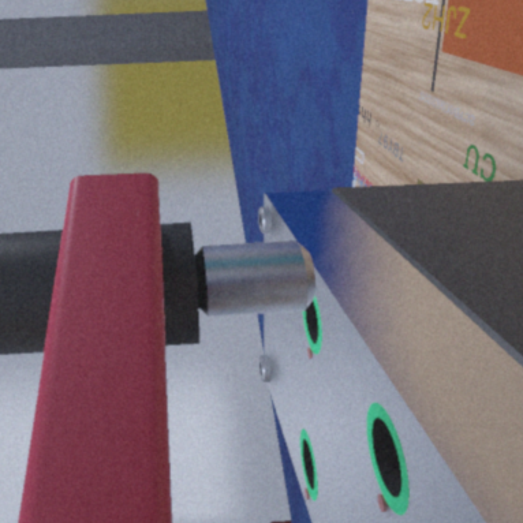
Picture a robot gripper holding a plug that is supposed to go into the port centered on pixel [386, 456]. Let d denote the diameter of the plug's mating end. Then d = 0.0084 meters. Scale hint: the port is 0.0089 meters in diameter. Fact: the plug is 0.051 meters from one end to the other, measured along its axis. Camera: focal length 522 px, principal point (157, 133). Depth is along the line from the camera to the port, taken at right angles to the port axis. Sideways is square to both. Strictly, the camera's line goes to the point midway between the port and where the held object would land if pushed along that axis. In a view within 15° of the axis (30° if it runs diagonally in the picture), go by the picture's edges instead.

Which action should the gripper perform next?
Move the plug 21.1 mm toward the bottom of the picture and 13.7 mm further from the camera. Then slide it straight in.
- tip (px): (308, 274)
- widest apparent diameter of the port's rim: 83 px
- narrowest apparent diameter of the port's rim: 23 px
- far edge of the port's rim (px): (373, 451)
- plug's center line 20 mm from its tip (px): (146, 283)
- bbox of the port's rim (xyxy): [372, 417, 402, 497]
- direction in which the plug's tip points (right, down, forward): [1.00, -0.06, -0.02]
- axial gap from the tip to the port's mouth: 10.0 mm
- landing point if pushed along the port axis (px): (390, 271)
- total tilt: 2°
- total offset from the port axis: 25.1 mm
